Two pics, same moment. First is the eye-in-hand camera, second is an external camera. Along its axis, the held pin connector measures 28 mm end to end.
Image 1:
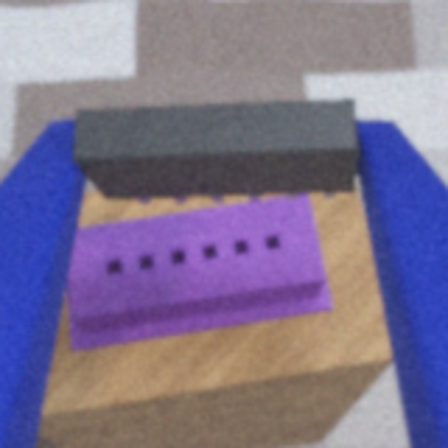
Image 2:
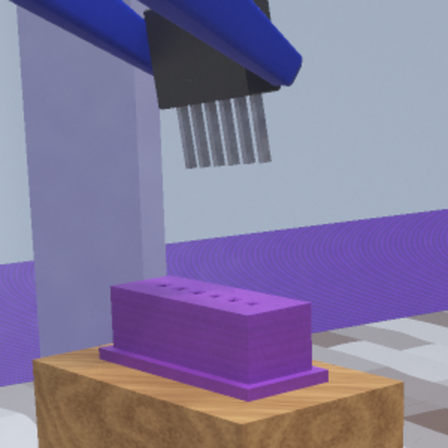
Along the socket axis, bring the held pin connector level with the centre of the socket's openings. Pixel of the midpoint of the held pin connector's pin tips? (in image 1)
(234, 246)
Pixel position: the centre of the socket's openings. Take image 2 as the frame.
(206, 293)
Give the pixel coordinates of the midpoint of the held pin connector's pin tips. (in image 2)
(226, 165)
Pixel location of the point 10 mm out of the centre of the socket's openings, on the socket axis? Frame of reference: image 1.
(192, 234)
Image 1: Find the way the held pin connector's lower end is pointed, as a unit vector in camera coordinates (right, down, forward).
[0.10, 0.37, 0.92]
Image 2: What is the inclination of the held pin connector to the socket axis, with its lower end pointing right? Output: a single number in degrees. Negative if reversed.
+7
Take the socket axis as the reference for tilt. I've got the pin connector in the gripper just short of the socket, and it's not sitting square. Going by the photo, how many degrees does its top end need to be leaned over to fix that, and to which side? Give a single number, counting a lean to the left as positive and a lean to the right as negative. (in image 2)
-7°
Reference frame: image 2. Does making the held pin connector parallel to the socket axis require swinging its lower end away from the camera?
yes
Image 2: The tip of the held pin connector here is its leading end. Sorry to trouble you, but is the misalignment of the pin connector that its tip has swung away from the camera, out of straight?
No
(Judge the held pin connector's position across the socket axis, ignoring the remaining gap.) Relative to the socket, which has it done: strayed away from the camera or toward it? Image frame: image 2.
toward
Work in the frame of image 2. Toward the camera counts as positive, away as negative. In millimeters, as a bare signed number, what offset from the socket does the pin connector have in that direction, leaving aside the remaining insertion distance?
4.9
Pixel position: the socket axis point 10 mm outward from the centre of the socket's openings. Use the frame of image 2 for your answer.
(204, 238)
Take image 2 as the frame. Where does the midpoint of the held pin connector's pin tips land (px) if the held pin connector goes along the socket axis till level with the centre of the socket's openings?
(230, 298)
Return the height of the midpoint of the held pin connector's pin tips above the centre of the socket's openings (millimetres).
23.2 mm
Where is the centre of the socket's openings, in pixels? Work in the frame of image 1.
(194, 254)
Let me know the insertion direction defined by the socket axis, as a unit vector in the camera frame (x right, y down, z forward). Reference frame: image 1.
[-0.01, 0.45, 0.89]
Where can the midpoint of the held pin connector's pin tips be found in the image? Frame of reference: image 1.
(236, 196)
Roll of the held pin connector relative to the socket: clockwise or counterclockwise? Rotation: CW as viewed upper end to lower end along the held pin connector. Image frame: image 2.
clockwise
